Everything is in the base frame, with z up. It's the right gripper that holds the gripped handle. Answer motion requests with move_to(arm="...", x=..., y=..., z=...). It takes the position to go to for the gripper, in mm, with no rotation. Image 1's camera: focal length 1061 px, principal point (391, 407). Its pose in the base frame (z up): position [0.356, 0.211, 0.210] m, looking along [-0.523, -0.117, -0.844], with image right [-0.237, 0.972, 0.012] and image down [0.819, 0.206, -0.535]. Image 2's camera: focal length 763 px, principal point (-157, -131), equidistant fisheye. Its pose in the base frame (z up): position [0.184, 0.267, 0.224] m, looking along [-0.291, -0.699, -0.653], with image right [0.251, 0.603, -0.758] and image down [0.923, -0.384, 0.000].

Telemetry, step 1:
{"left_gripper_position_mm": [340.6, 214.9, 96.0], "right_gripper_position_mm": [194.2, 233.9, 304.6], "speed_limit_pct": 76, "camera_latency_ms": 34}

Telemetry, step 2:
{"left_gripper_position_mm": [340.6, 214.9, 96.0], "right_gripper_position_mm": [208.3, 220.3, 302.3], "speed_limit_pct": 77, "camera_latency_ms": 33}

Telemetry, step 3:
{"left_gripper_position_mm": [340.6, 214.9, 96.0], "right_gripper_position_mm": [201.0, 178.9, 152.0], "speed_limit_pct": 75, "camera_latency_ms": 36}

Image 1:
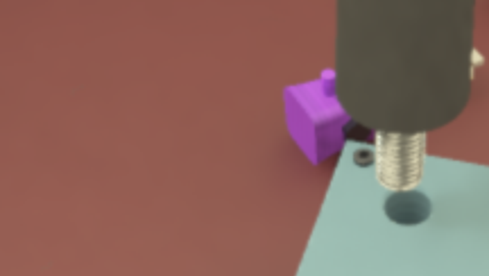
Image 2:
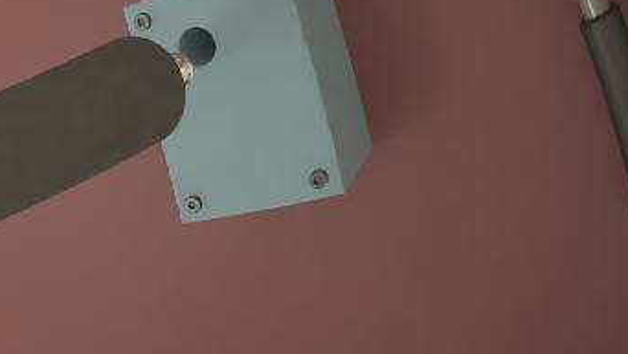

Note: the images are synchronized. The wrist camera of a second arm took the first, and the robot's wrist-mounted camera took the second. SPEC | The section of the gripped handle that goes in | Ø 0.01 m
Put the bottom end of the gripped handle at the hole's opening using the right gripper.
move_to(arm="right", x=197.7, y=180.3, z=140.1)
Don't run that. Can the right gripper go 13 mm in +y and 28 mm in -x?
move_to(arm="right", x=173.0, y=191.9, z=152.0)
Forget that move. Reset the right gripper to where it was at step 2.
move_to(arm="right", x=208.3, y=220.3, z=302.3)
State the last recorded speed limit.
75%
